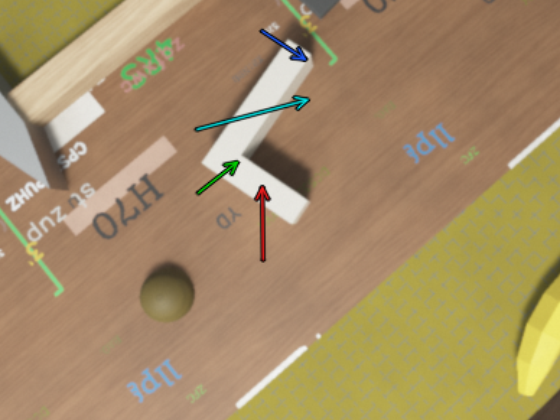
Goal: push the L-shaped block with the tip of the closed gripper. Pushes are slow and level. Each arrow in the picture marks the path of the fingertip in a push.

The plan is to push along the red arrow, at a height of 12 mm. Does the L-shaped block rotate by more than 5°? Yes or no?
No
